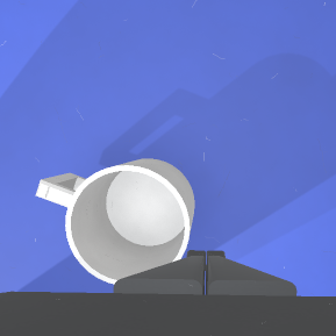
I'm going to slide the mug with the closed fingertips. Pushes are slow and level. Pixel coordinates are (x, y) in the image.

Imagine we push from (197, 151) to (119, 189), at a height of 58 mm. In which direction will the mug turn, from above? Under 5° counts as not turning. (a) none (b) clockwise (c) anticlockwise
c
